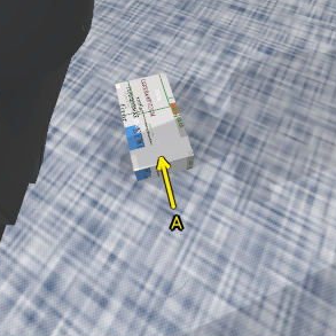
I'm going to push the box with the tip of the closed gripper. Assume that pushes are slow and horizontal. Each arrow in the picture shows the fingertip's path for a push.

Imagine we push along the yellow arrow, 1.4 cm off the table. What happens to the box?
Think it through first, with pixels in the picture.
The push goes from [173, 206] to [161, 158].
In the picture, it goes mostly up.
The center of mass is at [152, 124].
The push's line passes through the center of mass.
Pushing up, through the center of mass, slides it with almost no turn.
Answer: It slides along with almost no turn.
